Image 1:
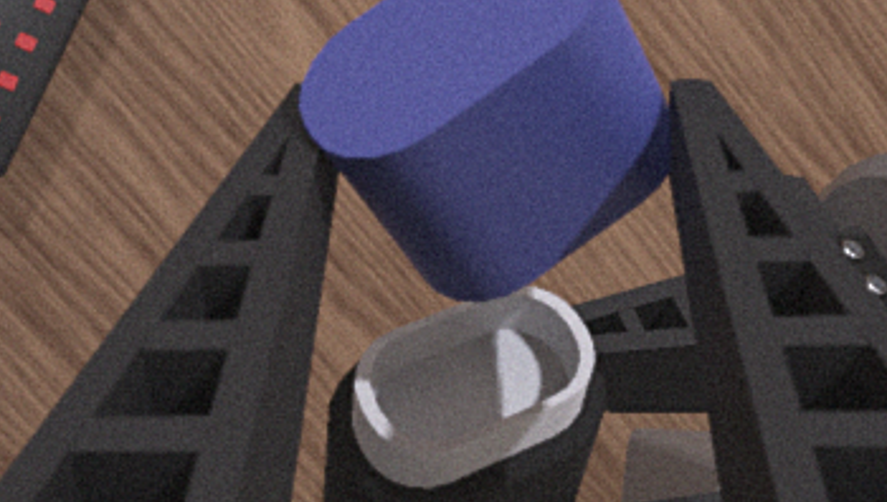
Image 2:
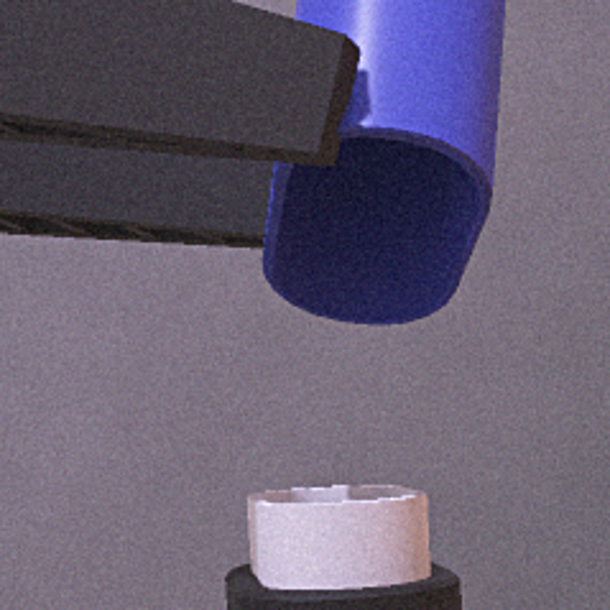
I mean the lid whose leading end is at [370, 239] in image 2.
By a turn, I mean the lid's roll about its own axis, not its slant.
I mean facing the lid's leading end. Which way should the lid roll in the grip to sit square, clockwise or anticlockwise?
Anticlockwise
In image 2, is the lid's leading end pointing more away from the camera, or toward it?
Toward
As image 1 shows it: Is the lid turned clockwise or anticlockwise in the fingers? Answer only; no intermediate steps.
Anticlockwise
